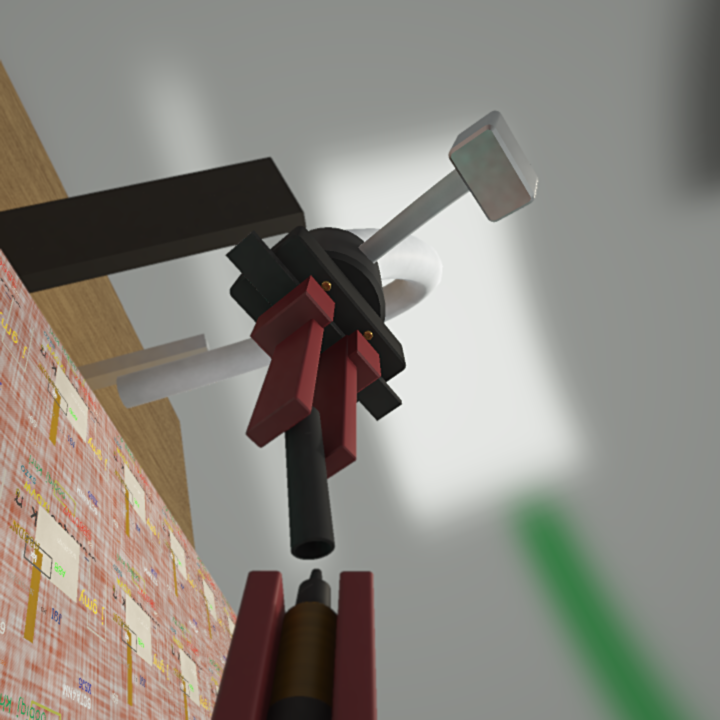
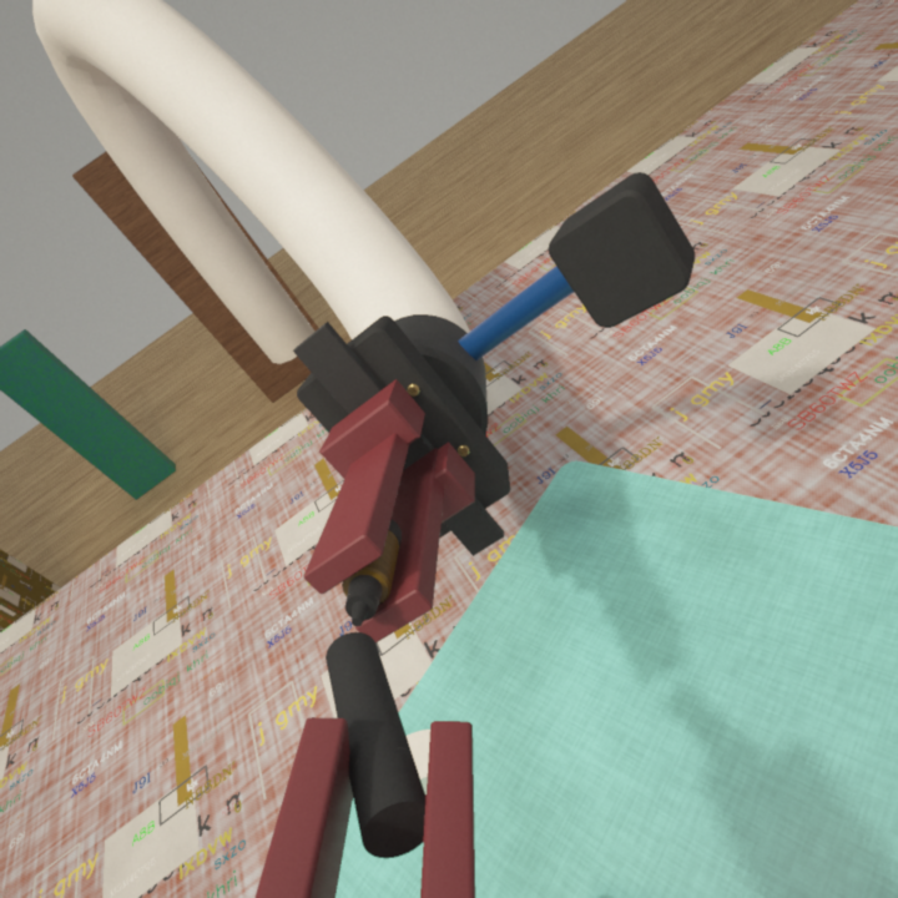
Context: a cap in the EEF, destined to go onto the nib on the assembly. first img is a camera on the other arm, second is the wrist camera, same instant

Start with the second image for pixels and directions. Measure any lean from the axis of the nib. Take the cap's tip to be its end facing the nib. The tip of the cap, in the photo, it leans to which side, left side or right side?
left

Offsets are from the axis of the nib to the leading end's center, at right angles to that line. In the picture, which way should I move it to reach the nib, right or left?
left

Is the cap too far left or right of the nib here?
right

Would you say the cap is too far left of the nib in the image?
No

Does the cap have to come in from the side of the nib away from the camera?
Yes

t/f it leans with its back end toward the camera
true
